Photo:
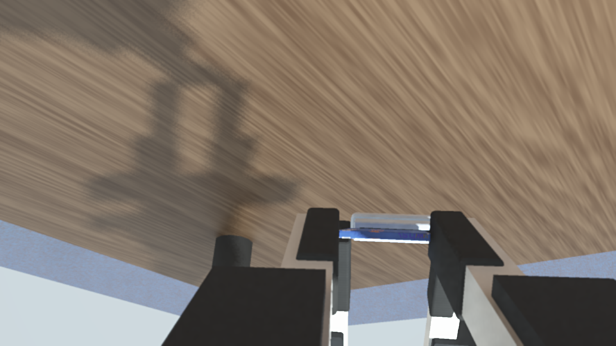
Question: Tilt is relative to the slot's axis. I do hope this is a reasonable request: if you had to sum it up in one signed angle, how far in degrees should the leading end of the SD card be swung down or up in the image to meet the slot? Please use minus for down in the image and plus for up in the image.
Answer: +4°

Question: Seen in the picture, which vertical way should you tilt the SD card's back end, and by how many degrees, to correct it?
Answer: Down, 4°

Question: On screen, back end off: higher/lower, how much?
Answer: Higher, 4°

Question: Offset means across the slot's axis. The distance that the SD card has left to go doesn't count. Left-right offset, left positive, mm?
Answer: 3.0 mm

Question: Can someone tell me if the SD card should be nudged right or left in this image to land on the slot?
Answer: It should be nudged right.

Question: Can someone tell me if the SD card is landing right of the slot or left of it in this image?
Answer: It's landing left of it.

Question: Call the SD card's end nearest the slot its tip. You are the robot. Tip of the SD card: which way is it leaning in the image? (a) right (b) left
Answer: a

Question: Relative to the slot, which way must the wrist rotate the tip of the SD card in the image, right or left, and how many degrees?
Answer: Left, 4 degrees

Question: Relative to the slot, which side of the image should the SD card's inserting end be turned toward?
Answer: Left
